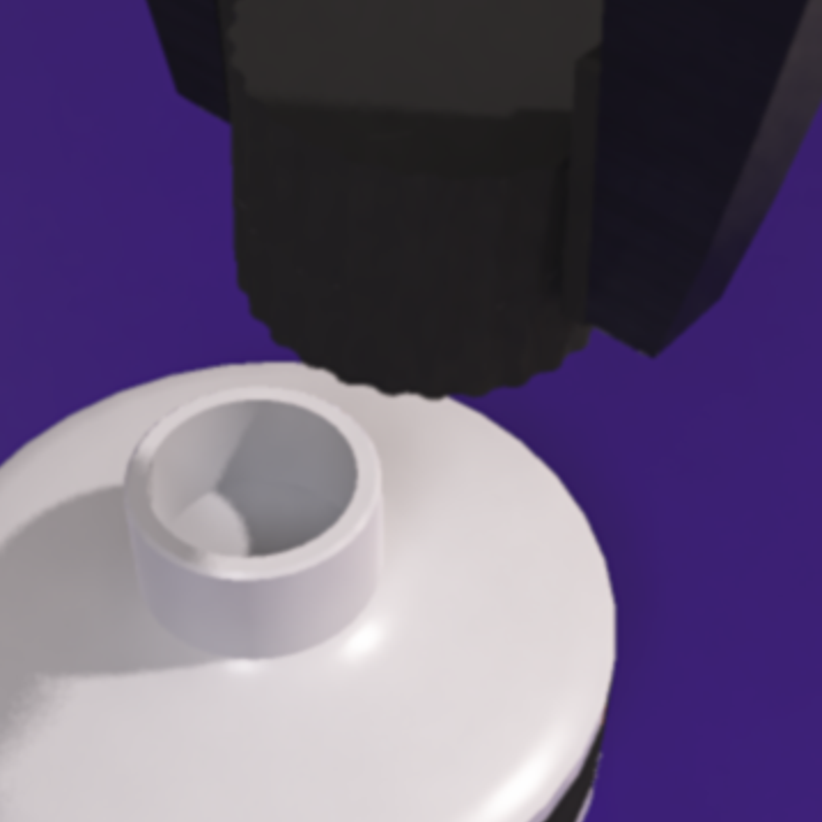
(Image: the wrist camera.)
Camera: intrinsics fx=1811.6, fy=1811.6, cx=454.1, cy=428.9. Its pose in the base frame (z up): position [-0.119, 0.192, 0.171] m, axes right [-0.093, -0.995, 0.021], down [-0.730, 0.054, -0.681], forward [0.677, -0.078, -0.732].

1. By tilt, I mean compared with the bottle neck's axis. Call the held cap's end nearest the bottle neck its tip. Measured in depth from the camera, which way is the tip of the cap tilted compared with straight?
Away from the camera

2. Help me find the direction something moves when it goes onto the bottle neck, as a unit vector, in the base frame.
[0.00, 0.00, -1.00]

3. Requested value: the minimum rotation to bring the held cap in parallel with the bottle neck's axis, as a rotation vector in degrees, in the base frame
[-3, 2, 0]

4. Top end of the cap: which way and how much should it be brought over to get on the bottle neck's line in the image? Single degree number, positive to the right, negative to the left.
-3°

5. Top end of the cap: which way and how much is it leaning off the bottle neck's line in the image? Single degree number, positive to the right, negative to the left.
3°

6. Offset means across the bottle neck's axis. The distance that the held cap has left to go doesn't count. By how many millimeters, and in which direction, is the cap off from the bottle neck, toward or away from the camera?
12 mm toward the camera

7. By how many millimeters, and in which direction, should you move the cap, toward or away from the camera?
12 mm away from the camera

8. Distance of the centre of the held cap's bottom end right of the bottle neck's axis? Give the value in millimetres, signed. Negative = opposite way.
16

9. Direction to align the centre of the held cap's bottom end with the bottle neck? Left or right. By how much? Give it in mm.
Left, 16 mm

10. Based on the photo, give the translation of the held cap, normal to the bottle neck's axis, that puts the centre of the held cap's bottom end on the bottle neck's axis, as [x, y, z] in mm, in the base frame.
[11.8, 15.5, 0.0]

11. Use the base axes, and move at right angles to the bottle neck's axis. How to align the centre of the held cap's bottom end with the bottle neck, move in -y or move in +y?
+y
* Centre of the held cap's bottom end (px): [426, 259]
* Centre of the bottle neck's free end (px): [252, 475]
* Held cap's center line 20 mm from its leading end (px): [443, 48]
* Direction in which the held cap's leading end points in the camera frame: [-0.07, 0.66, 0.75]
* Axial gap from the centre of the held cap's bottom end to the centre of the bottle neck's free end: 37 mm
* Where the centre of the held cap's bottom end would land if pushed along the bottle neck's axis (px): [422, 561]
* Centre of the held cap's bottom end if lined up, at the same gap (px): [224, 171]
